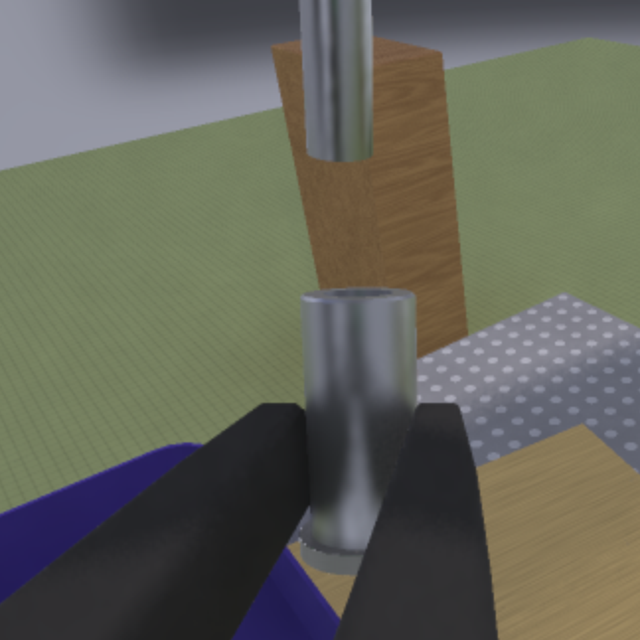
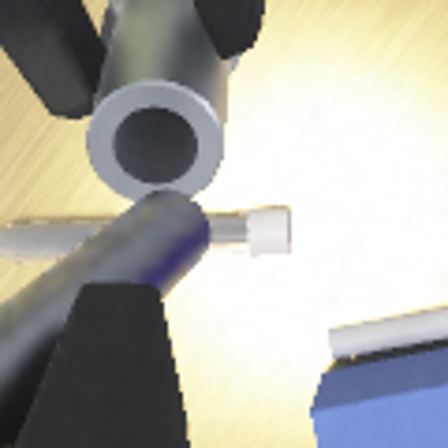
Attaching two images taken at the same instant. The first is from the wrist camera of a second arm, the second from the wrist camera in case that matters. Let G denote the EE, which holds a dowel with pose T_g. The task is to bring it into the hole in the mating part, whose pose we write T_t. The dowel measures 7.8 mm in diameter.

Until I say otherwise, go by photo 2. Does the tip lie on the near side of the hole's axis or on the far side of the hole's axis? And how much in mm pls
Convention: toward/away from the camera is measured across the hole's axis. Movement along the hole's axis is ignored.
Far side, 0.2 mm

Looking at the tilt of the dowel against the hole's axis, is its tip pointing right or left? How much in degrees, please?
Right, 13°

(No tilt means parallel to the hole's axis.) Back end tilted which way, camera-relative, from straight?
Toward the camera.

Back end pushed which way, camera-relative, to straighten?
Away from the camera.

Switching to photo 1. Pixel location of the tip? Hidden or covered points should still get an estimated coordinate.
[340, 152]

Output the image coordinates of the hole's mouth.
[358, 293]

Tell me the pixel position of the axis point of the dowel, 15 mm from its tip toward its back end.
[336, 18]

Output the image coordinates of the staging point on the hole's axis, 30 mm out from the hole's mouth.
[348, 33]

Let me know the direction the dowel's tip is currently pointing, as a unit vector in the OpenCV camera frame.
[-0.08, 0.88, 0.47]

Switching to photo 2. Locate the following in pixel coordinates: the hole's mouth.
[155, 146]

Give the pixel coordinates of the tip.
[168, 231]

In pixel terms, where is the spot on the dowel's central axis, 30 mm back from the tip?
[56, 331]

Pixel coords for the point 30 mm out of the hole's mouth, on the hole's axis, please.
[130, 303]

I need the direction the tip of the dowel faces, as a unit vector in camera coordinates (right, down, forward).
[0.18, -0.20, 0.96]

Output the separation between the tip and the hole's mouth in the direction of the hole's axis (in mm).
16.7 mm

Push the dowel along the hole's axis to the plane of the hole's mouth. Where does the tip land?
[178, 151]

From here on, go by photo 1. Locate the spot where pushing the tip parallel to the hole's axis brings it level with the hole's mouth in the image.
[345, 291]

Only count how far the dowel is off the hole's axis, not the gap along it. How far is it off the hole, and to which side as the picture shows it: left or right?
1.5 mm to the left

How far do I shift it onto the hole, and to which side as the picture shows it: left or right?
1.5 mm to the right
